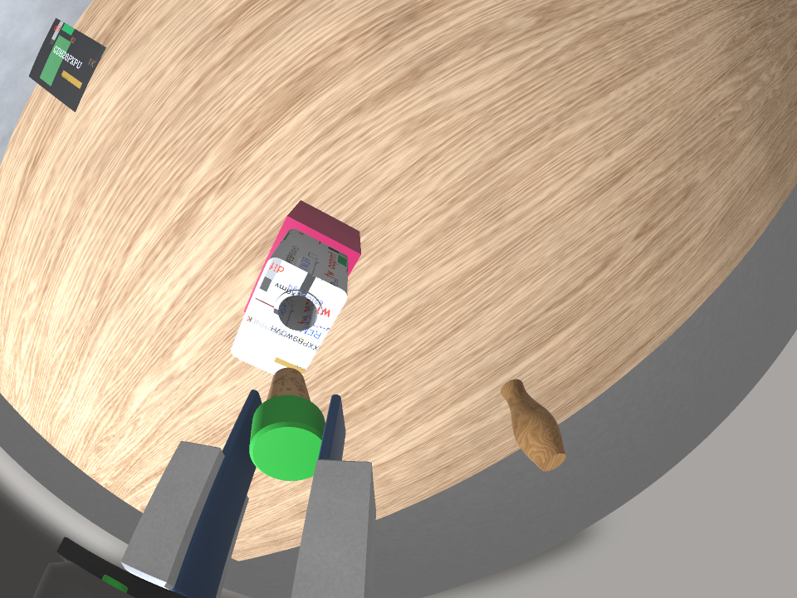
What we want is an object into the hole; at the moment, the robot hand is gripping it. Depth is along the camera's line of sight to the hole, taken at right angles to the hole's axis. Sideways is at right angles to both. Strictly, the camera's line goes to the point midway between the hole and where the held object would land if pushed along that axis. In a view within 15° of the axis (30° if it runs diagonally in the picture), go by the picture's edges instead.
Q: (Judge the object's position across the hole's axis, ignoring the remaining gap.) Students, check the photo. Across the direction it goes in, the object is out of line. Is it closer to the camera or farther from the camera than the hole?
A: Farther
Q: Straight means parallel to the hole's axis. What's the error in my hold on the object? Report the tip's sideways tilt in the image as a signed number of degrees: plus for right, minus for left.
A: -6°
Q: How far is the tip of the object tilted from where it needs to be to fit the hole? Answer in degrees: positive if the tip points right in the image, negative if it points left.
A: -6°
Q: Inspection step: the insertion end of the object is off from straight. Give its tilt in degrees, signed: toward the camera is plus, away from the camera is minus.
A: -12°
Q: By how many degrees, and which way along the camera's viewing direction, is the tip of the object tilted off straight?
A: 12° away from the camera
